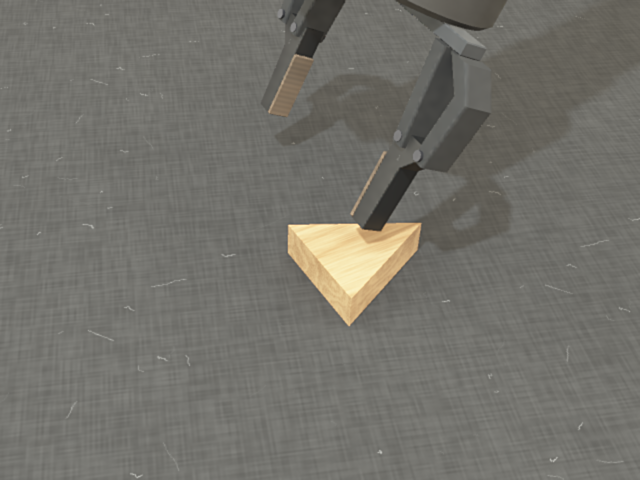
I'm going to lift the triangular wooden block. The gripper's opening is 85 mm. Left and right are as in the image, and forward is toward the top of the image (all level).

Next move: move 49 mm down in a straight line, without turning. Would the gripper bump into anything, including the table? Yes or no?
Yes
